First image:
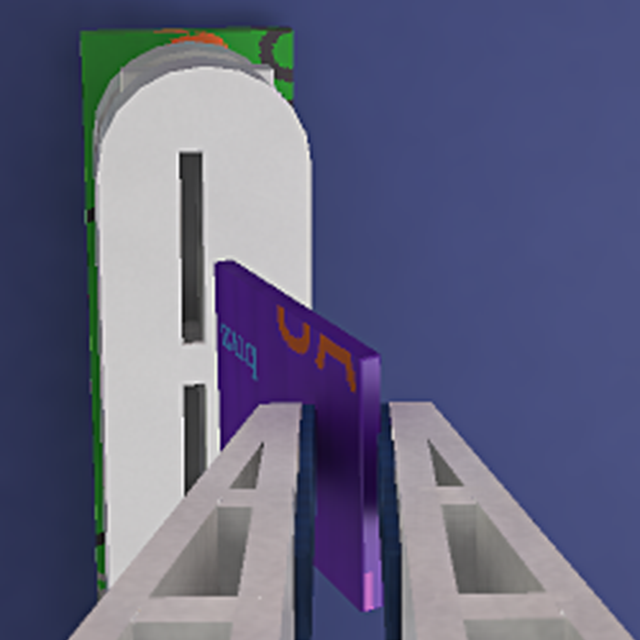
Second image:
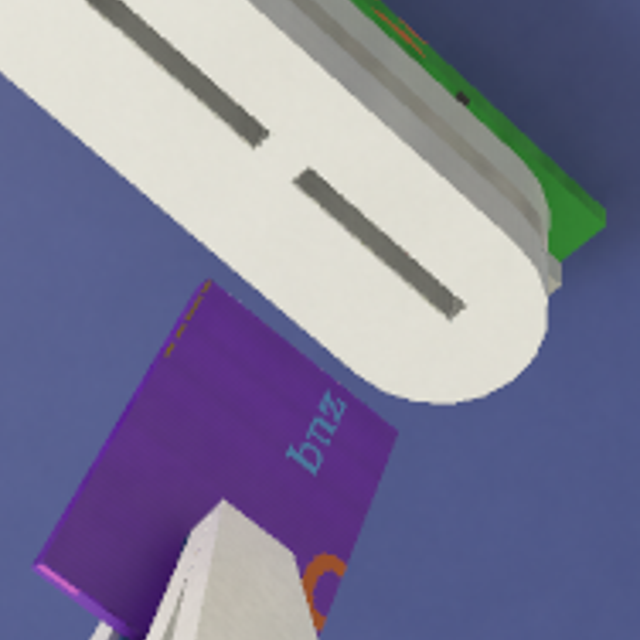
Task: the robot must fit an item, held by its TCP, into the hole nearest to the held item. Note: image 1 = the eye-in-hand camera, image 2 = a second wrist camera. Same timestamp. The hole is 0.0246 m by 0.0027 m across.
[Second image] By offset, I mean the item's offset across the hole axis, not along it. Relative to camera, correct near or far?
Far
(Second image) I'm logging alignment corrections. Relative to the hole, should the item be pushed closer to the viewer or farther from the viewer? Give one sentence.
It should be pushed farther from the viewer.
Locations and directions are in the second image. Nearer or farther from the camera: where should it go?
farther
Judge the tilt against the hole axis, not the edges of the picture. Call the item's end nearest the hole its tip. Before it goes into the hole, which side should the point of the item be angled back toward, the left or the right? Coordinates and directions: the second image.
It should be angled back toward the left.
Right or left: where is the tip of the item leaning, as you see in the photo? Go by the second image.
right
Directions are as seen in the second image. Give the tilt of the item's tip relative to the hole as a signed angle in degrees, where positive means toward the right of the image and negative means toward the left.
+8°
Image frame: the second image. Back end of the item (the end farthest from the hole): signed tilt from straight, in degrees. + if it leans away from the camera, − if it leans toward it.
15°
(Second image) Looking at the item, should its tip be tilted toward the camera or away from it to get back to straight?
away
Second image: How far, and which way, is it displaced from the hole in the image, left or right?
5 mm left
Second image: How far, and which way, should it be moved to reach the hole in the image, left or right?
5 mm right
